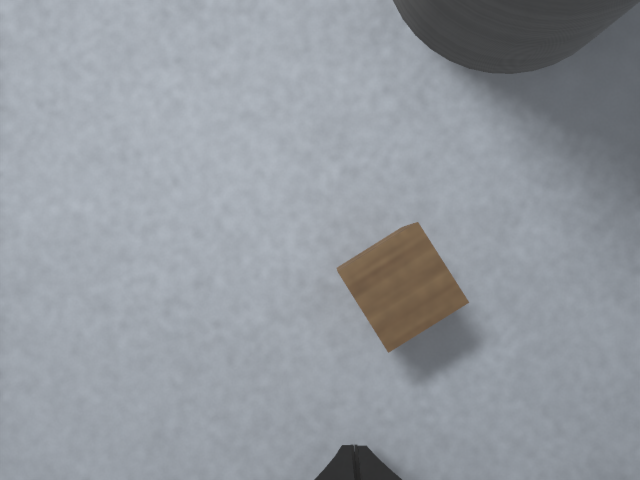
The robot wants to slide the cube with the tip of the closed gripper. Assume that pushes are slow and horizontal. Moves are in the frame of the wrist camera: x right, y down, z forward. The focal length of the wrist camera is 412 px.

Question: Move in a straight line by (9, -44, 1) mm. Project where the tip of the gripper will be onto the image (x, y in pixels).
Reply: (383, 319)

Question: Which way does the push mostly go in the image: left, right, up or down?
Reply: up

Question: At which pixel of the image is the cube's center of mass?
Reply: (395, 283)

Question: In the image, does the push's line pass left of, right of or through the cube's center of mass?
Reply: Through it

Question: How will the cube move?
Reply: It slides along with almost no turn.
